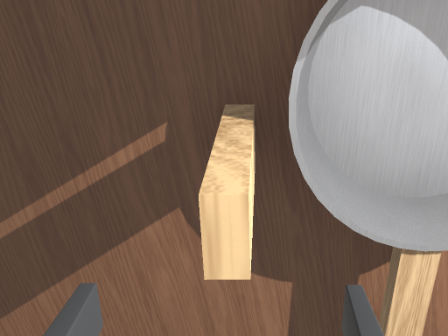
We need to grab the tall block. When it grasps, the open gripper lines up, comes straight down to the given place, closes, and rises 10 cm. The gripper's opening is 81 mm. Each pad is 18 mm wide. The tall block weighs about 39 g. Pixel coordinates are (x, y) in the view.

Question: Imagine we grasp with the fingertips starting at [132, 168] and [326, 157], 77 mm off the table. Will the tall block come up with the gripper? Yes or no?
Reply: Yes
